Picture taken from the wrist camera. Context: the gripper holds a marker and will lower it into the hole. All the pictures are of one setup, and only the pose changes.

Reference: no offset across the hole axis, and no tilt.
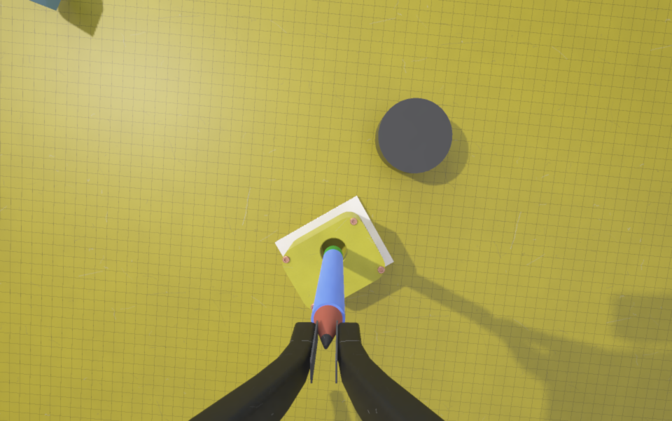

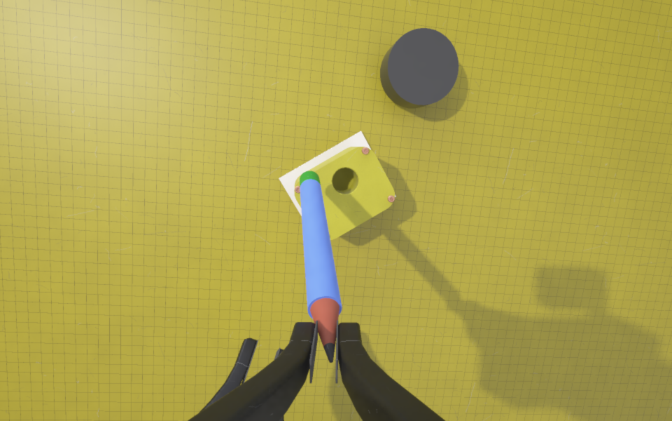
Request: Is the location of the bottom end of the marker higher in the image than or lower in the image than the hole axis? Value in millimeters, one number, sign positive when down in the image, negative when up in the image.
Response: -4.1
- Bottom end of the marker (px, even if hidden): (309, 179)
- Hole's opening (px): (345, 181)
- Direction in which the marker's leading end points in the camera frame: [-0.12, -0.49, 0.86]

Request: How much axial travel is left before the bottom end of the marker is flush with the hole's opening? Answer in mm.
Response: Can't tell exactly from nearly end-on: about 16 to 46 mm. A side view would help.

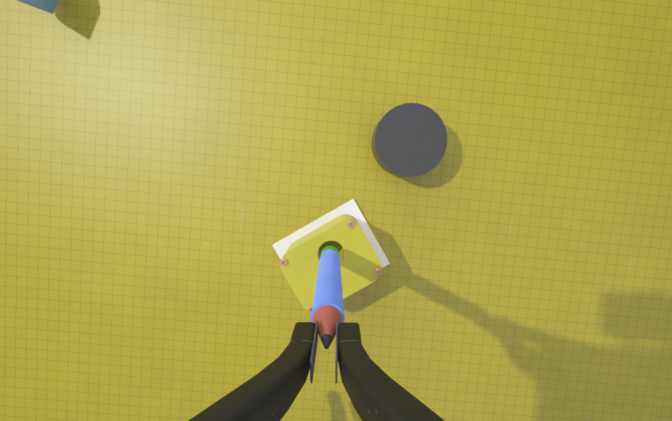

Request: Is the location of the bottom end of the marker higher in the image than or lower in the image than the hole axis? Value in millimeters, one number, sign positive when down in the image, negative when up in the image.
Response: -2.8
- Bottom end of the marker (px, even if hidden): (330, 254)
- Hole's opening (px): (331, 254)
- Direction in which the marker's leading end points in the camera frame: [-0.02, -0.09, 1.00]

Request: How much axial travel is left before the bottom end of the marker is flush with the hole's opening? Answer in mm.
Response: Can't tell exactly from nearly end-on: about 2 to 32 mm. A side view would help.

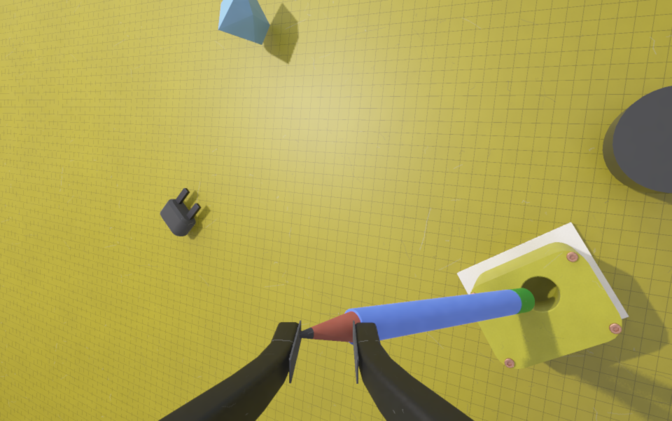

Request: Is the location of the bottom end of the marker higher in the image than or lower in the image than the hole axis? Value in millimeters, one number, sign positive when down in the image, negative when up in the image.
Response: 3.1
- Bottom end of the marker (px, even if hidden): (523, 299)
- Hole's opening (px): (540, 294)
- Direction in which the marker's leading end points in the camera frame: [0.82, 0.05, 0.57]

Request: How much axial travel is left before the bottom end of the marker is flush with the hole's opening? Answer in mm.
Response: Can't tell exactly from nearly end-on: about 0 to 19 mm. A side view would help.

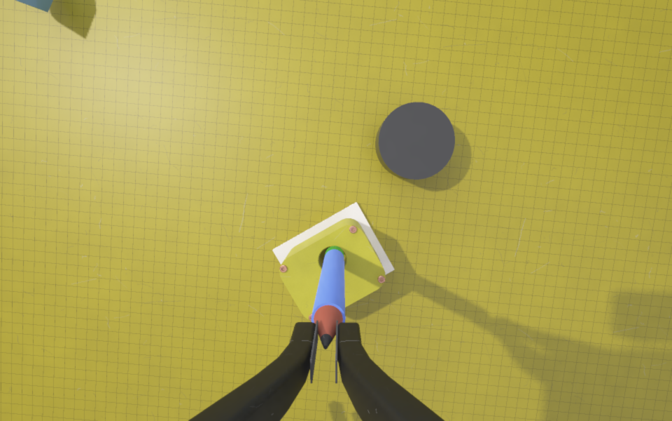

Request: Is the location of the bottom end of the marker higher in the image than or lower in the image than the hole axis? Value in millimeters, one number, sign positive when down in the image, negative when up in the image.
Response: -4.8
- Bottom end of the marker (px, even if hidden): (334, 254)
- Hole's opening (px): (332, 260)
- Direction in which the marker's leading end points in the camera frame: [0.01, -0.09, 1.00]

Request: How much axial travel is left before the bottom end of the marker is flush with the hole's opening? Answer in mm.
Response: Can't tell exactly from nearly end-on: about 0 to 19 mm. A side view would help.

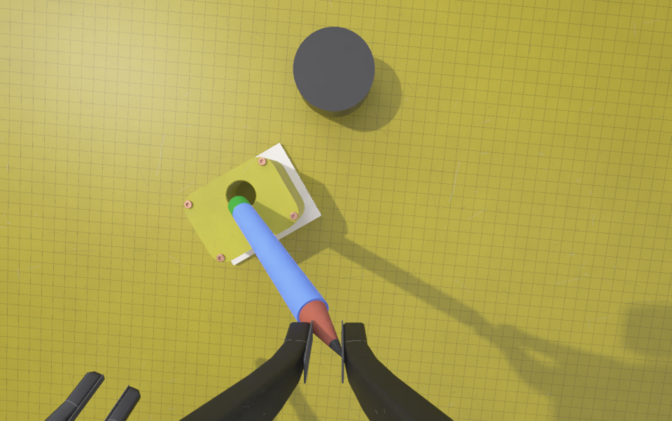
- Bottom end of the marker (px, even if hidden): (238, 205)
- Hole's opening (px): (241, 195)
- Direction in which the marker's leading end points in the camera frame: [-0.46, -0.36, 0.81]

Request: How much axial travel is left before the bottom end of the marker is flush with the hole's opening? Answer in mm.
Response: Can't tell exactly from nearly end-on: about 0 to 24 mm. A side view would help.

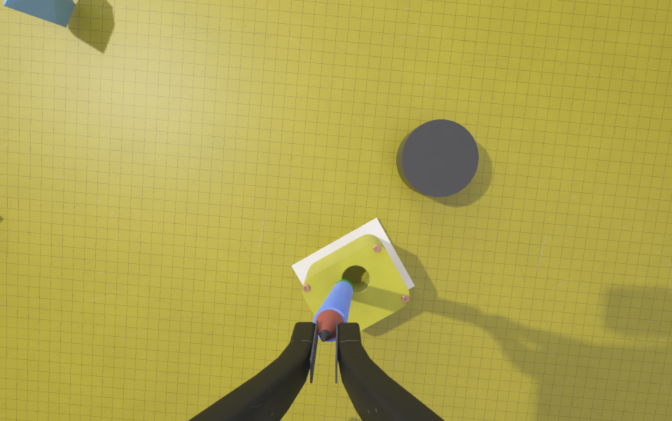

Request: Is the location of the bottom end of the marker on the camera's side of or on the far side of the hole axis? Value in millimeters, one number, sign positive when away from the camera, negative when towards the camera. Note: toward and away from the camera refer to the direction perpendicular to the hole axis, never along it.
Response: 5.7
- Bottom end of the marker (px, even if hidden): (343, 288)
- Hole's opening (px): (355, 279)
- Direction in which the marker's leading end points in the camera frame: [0.06, 0.09, 0.99]

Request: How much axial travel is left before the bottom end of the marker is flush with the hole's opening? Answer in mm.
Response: Can't tell exactly at this size: about 0 to 17 mm. A closer look would help.

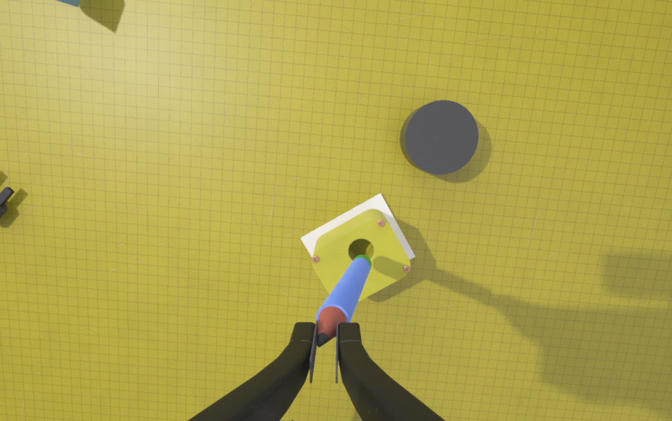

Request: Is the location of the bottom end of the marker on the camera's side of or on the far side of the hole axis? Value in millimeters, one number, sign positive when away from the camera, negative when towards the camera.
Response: 1.7
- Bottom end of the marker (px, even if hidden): (362, 263)
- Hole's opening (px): (361, 251)
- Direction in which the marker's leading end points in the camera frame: [0.16, -0.05, 0.99]

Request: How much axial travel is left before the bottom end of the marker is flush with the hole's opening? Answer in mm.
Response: Can't tell exactly at this size: about 11 to 42 mm. A closer look would help.
